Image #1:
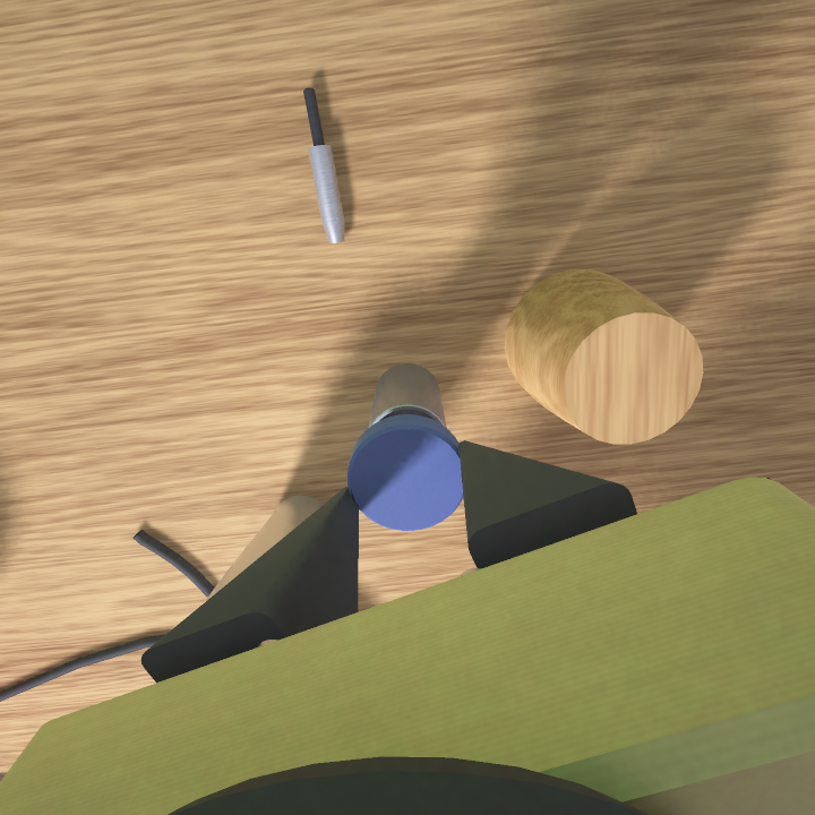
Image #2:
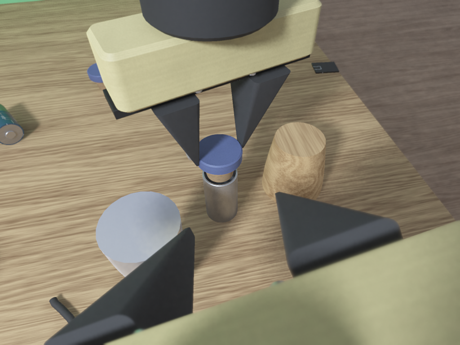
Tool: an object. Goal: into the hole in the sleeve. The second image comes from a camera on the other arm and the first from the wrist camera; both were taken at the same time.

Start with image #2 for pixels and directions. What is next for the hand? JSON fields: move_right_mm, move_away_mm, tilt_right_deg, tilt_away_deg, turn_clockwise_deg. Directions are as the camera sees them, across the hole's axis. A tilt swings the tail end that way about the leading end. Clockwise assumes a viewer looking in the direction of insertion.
{"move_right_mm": 0.0, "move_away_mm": 0.1, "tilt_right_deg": 0, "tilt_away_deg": 0, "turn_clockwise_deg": 0}
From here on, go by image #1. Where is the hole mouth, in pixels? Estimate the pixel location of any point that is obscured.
[407, 443]
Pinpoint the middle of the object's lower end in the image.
[407, 444]
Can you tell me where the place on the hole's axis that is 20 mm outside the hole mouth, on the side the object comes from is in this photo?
[407, 472]
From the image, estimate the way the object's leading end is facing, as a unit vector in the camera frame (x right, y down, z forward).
[0.00, -0.35, 0.94]
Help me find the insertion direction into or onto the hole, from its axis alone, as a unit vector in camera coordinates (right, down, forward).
[0.00, -0.35, 0.94]
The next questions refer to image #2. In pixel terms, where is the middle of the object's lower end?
[219, 172]
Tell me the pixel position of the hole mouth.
[219, 172]
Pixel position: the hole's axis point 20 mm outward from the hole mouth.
[218, 154]
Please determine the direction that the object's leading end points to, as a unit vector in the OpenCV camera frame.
[0.01, 0.66, 0.75]
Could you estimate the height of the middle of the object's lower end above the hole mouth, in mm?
0.1 mm
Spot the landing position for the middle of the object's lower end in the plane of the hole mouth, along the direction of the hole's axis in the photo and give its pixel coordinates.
[219, 172]
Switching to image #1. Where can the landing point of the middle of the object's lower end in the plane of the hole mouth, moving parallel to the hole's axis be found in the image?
[407, 444]
